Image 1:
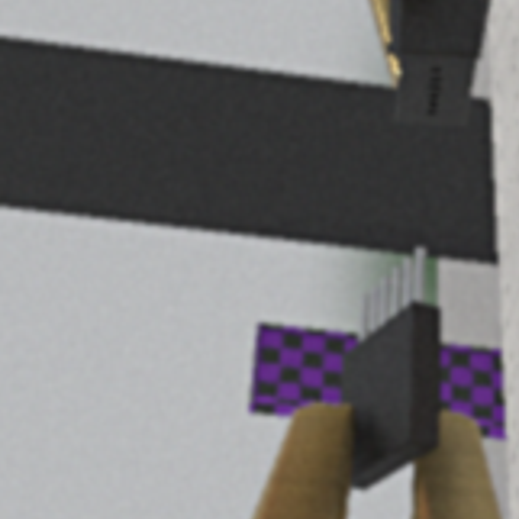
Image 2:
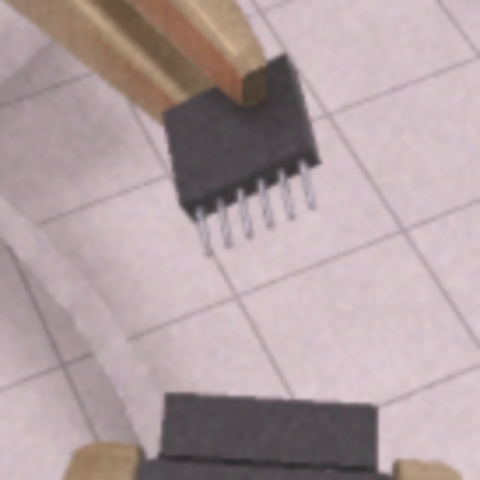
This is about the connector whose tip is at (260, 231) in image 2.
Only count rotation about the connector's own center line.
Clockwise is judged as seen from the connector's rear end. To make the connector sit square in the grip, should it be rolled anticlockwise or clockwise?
Anticlockwise

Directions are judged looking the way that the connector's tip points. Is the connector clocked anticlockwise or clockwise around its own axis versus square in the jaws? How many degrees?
26.8° clockwise

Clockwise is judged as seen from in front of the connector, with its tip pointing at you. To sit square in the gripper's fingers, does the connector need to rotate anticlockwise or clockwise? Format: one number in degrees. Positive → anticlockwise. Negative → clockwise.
-26.8

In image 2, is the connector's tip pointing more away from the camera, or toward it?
Toward
